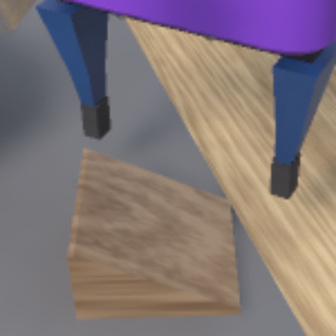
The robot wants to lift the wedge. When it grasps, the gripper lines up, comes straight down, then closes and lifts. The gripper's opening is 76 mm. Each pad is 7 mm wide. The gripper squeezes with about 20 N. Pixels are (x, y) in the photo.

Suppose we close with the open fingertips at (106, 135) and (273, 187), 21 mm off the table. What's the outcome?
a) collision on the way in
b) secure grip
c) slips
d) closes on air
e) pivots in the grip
d
